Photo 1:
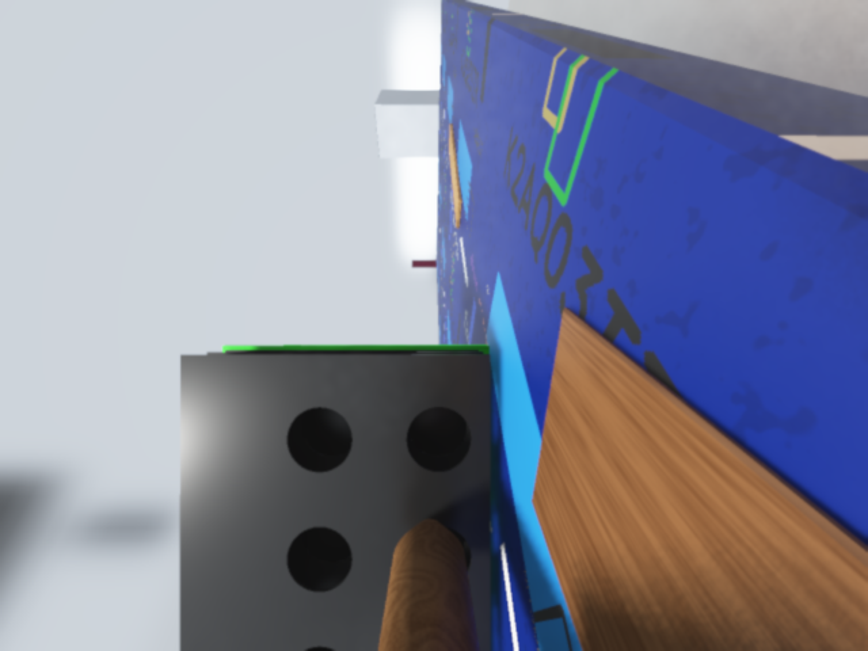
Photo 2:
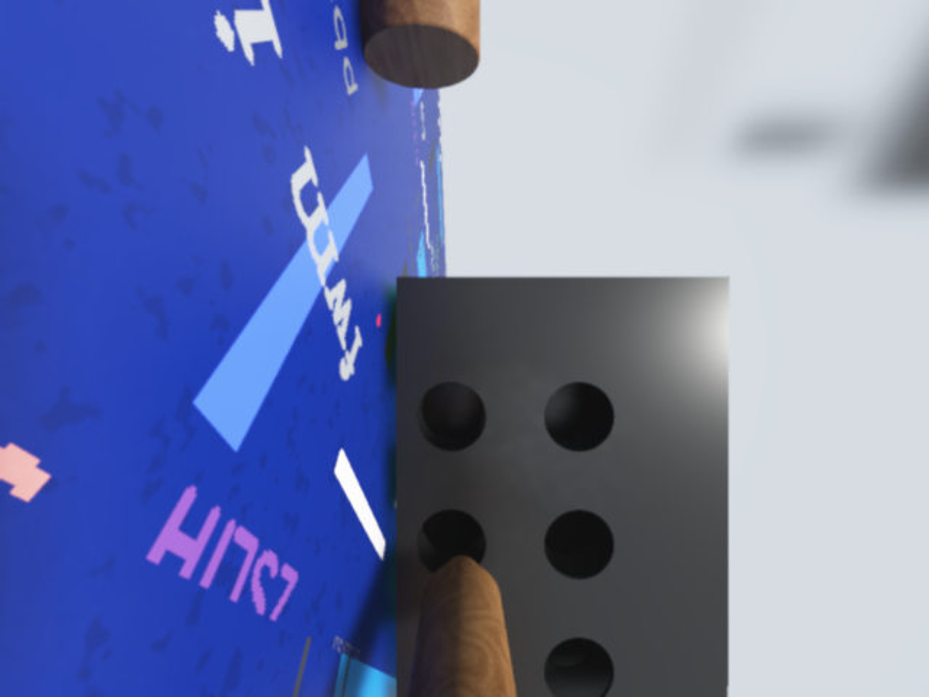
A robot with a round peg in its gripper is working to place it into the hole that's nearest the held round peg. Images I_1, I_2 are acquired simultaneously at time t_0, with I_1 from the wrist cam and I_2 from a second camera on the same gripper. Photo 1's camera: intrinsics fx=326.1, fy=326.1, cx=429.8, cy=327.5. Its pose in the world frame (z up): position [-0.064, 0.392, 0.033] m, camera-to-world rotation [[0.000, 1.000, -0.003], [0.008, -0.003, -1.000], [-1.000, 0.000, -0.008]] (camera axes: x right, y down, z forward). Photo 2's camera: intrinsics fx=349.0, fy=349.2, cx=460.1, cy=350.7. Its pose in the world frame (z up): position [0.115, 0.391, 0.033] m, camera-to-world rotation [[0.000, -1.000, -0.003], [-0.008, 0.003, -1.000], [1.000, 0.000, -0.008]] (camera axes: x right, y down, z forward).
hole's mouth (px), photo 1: (439,558)
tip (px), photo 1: (429,533)
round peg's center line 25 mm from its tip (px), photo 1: (429,577)
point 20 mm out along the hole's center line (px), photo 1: (440,596)
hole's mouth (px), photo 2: (451,544)
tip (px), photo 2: (461,571)
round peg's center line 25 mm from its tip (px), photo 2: (461,618)
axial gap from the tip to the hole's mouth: 0 mm
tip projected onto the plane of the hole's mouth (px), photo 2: (461,571)
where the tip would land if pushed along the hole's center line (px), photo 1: (429,533)

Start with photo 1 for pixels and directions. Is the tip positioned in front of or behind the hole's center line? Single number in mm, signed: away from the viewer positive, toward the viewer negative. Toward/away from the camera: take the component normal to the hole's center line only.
-11

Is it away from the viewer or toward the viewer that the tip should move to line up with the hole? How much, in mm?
11 mm away
